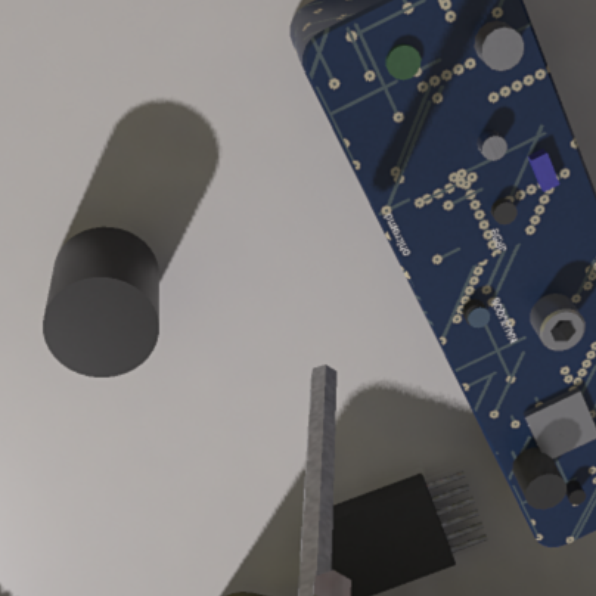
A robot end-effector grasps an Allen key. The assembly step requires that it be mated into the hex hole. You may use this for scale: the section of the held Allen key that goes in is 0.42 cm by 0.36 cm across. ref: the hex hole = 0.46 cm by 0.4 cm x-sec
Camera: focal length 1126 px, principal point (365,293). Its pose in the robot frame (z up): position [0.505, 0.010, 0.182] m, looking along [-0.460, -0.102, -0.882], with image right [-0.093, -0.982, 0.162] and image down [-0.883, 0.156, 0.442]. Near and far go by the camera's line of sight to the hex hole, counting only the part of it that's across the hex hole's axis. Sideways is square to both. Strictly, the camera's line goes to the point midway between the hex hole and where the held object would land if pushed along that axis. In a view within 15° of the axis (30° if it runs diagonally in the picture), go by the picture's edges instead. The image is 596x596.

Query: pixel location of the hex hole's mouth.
(563,331)

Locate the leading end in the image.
(324,373)

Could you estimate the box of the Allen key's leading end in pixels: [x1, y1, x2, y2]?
[311, 363, 337, 384]

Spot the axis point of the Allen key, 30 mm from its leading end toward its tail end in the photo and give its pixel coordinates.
(316,530)

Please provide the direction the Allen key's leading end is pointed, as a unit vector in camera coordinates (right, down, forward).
[0.00, -0.60, 0.80]

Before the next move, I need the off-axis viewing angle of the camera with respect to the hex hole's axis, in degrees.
34°

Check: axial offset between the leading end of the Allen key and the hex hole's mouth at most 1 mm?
No

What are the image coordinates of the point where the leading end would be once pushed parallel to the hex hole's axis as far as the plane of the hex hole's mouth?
(312,327)

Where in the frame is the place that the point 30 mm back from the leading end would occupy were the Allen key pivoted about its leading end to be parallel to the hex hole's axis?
(355,496)

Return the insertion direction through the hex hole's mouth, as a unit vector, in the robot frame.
[0.00, 0.00, -1.00]

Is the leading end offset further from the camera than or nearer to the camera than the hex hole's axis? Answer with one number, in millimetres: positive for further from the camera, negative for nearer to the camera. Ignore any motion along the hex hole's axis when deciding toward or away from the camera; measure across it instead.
-20.7

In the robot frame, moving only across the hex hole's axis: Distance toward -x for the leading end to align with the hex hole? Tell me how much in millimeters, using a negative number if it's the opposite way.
8.3

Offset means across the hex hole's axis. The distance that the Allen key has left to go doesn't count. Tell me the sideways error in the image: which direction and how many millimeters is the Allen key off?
Left, 36.7 mm

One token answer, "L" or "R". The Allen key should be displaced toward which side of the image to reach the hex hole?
R

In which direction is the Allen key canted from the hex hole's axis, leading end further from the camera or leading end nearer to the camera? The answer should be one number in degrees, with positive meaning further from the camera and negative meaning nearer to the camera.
-6

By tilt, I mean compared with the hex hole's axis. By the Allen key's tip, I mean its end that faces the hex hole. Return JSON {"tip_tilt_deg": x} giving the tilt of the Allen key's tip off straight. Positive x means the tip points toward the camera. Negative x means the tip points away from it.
{"tip_tilt_deg": 6}

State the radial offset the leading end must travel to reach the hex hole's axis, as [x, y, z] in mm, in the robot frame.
[-8.3, -41.3, 0.0]

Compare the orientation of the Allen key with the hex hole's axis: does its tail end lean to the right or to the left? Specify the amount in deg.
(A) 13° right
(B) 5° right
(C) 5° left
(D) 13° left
D

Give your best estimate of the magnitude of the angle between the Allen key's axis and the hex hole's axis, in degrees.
14°
